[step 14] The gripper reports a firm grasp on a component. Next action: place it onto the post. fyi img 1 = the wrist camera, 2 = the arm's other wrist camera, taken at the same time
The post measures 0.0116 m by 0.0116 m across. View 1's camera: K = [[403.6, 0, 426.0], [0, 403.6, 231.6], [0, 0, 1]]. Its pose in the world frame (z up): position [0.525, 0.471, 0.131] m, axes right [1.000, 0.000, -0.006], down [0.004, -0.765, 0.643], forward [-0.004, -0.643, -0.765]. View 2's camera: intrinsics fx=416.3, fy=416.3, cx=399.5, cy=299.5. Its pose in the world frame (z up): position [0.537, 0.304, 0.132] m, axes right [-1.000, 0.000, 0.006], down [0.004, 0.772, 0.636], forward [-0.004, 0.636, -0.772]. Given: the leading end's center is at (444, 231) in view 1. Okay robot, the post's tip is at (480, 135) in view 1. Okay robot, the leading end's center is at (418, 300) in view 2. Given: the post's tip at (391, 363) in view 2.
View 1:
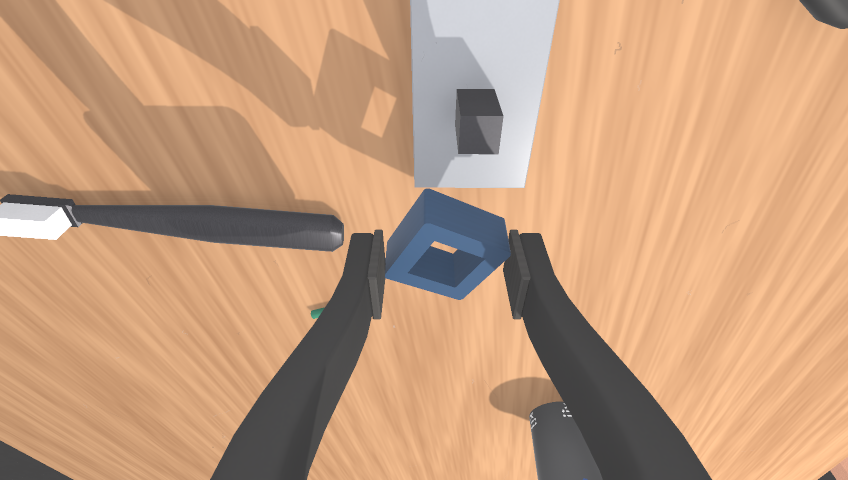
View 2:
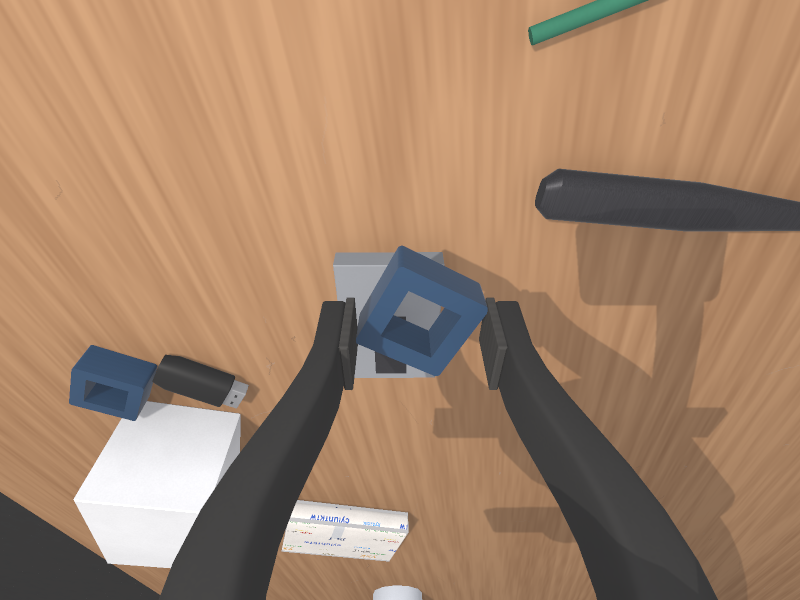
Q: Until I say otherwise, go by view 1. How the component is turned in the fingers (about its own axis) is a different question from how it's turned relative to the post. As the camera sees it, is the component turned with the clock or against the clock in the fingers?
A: with
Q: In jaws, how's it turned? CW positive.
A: +28°
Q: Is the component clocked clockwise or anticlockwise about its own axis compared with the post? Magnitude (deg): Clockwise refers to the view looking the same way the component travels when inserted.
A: clockwise, 28 degrees
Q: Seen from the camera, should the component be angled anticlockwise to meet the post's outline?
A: Yes
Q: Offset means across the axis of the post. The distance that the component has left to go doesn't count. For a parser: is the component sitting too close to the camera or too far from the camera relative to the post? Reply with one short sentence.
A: It is too far from the camera.
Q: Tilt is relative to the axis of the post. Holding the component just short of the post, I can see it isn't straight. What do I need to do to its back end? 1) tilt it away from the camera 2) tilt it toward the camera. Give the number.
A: 2
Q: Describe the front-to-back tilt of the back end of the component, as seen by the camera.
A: Leaning away from the camera
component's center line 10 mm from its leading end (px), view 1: (445, 255)
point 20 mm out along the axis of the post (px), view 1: (488, 174)
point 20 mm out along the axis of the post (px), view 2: (390, 408)
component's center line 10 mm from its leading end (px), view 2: (419, 318)
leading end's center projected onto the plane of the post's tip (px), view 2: (418, 294)
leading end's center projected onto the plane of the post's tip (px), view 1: (443, 225)
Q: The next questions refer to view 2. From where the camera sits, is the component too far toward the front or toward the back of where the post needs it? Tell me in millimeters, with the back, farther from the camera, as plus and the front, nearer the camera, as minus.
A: -32 mm
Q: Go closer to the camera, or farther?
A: Farther.
